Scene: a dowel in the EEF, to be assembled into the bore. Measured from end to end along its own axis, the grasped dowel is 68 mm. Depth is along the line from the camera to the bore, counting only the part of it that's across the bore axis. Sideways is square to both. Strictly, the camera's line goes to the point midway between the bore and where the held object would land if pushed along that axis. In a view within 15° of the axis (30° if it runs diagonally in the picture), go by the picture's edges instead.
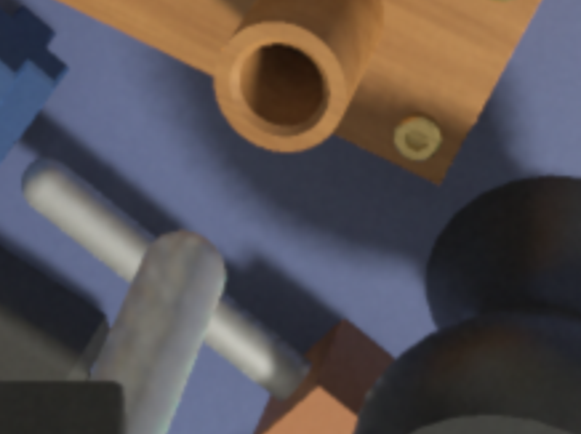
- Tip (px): (194, 245)
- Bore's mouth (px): (279, 88)
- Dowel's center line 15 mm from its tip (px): (146, 360)
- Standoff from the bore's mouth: 33.9 mm
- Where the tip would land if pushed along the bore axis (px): (285, 87)
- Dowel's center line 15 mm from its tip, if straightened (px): (143, 333)

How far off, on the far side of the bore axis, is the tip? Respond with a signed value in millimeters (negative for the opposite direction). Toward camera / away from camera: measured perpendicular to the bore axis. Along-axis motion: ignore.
-0.5

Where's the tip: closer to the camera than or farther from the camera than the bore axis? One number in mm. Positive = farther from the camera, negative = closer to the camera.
-0.5

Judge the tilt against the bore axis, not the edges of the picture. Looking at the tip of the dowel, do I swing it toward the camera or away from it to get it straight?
Away
